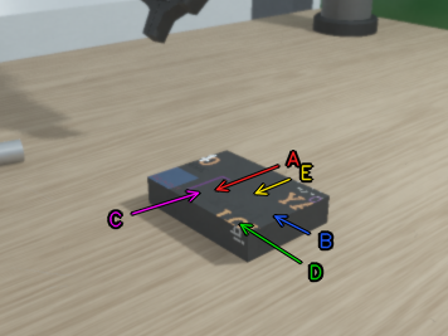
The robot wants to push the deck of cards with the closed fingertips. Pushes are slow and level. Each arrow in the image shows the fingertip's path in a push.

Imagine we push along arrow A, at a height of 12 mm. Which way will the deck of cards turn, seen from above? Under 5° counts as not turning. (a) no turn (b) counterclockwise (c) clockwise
b
